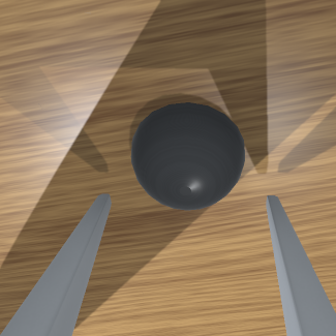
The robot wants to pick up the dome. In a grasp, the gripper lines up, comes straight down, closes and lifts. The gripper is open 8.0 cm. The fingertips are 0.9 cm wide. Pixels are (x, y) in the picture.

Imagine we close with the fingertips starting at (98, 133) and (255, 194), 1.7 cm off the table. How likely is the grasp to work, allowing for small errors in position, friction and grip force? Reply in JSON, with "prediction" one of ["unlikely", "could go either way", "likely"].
{"prediction": "could go either way"}
